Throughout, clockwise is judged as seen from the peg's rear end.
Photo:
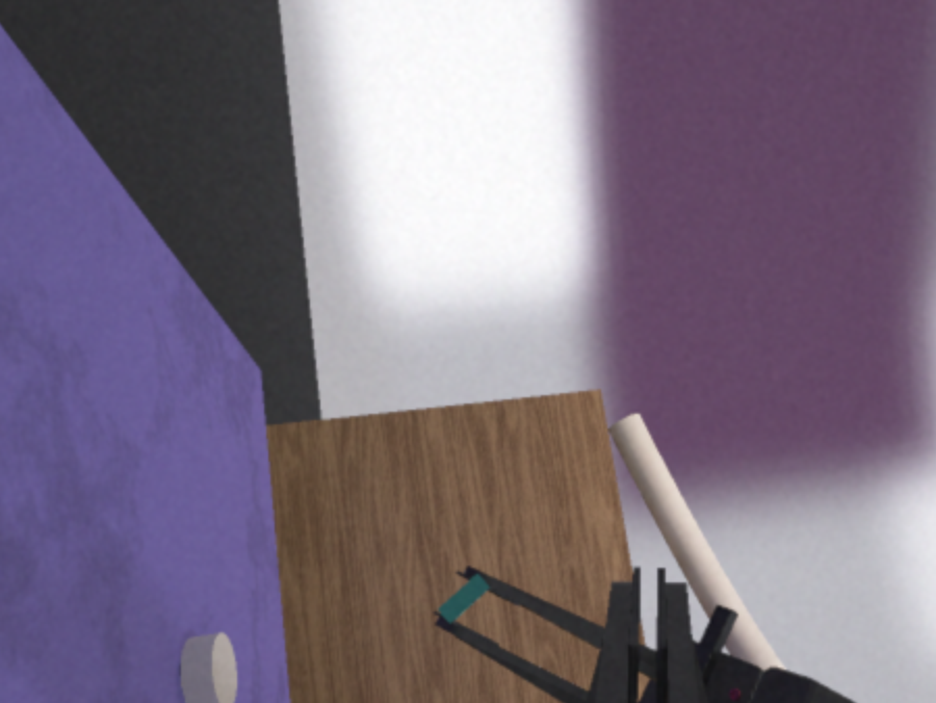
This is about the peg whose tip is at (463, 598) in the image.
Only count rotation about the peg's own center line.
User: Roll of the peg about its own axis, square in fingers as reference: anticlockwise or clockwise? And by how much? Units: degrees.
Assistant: Anticlockwise, 19.5°
